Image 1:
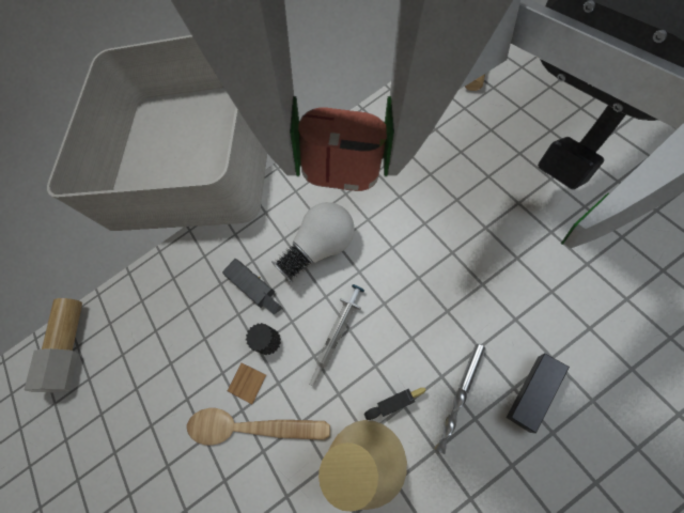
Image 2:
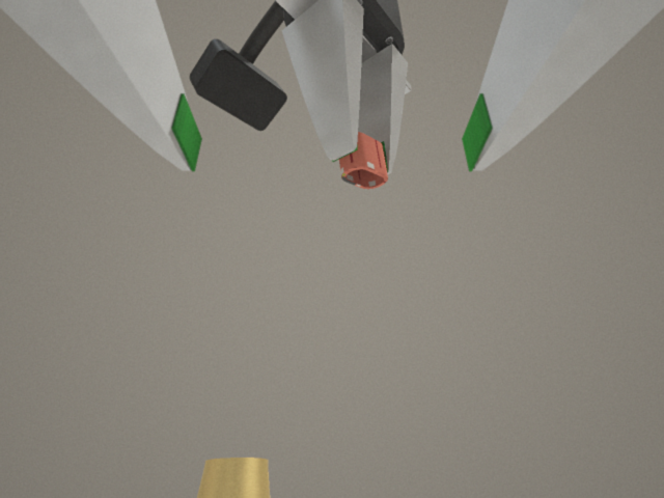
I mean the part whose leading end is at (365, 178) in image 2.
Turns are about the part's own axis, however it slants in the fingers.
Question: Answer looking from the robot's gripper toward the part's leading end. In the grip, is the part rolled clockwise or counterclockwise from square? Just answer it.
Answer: clockwise
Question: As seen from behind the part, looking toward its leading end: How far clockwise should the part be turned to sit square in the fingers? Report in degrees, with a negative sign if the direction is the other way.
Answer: -7.0
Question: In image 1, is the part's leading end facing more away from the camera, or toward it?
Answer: away
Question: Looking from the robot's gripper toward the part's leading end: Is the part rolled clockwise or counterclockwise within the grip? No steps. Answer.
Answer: clockwise
